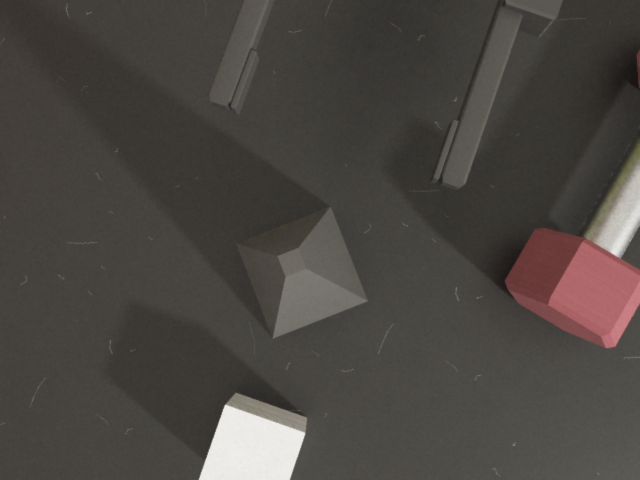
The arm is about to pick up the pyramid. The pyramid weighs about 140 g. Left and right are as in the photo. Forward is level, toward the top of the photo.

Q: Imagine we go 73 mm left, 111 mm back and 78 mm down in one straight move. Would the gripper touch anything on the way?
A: Yes.
